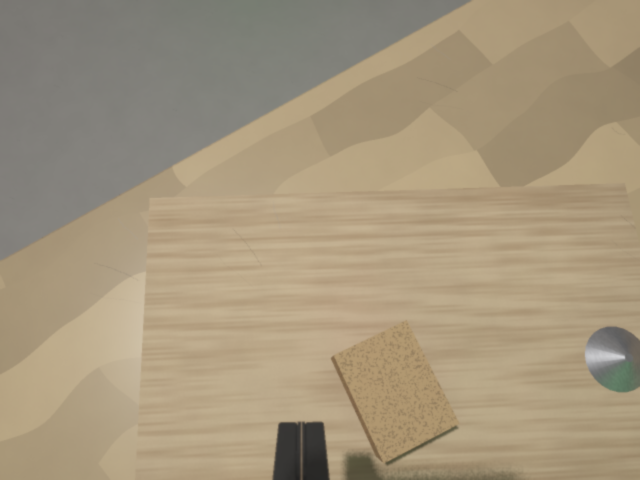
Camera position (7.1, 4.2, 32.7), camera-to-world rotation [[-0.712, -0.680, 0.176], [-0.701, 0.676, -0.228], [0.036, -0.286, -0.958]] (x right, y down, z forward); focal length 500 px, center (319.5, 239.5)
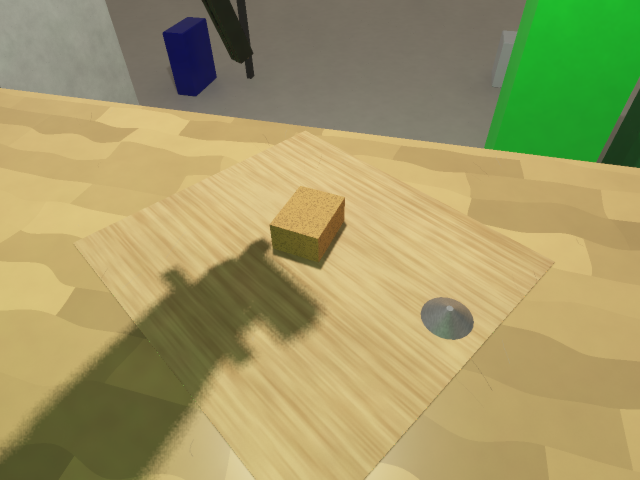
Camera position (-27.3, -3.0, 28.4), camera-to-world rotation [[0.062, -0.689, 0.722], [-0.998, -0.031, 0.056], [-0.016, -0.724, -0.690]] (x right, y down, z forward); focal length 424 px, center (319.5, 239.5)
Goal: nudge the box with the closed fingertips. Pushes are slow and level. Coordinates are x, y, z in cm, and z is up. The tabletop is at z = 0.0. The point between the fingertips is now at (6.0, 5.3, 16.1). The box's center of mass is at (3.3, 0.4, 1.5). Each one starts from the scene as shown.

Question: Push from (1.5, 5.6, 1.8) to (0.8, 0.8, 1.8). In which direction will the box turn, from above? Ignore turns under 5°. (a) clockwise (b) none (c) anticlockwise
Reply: c

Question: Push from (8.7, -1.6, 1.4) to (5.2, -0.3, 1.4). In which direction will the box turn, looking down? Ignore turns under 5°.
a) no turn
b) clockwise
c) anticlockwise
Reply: a

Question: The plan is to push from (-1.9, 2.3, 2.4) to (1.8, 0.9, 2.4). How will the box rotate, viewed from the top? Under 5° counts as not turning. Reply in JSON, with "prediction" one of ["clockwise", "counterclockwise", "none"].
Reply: {"prediction": "none"}

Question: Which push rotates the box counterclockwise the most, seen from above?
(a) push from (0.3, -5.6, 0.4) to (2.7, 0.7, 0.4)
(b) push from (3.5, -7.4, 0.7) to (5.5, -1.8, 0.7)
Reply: (b)

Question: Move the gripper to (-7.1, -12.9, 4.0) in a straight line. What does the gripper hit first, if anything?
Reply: Nothing

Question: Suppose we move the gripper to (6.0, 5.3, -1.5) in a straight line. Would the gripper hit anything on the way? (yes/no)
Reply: yes

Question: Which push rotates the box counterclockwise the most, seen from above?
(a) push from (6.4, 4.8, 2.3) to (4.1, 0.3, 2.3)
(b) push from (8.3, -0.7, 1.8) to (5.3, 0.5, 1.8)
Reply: (b)

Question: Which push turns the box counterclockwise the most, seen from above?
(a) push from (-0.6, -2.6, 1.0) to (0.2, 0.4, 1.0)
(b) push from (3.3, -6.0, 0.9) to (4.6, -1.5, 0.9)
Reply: (b)

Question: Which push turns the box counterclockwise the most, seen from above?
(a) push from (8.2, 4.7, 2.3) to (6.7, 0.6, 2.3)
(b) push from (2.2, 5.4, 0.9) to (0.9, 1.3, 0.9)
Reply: (b)

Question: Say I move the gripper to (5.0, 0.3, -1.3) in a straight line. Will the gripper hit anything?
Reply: Yes
